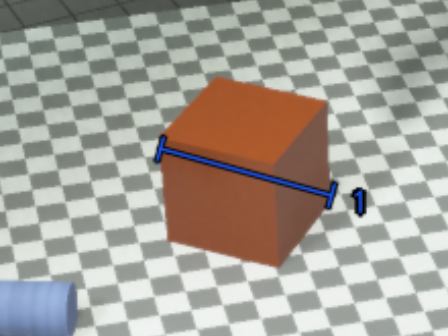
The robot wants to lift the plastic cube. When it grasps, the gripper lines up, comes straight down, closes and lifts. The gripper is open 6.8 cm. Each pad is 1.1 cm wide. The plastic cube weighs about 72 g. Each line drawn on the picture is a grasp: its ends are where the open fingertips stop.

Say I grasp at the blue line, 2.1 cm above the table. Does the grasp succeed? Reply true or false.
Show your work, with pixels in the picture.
Open fingertips: [160, 148] and [331, 195]
Way in: clear.
The fingers overlap it by 2.2 cm from their tips.
Width at the pads: 4.2 cm
Once gripped, the pads press on it head-on.
Weight: about 72 g
Center of mass: [247, 171], 0.0 cm horizontally from the middle of where it's gripped
The pads can hold that.
Answer: true
